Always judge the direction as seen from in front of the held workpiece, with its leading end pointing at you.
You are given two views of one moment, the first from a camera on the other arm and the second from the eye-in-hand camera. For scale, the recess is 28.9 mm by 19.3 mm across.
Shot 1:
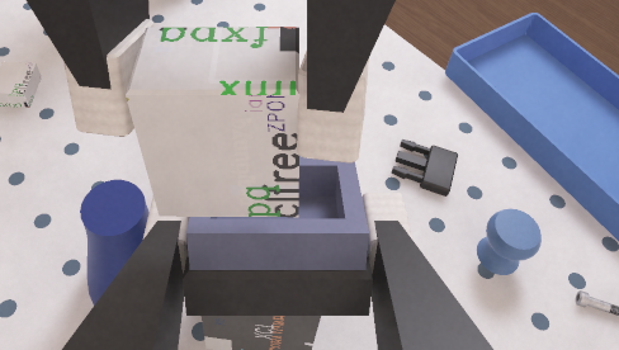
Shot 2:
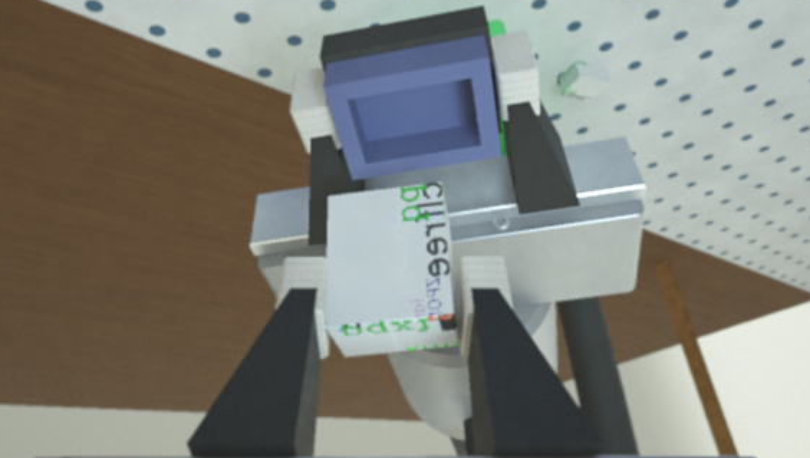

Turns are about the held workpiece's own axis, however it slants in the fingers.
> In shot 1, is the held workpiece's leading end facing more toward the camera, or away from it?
Away

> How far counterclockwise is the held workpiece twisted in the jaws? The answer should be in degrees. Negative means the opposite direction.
-10

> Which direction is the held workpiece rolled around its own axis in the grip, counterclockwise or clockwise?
Clockwise
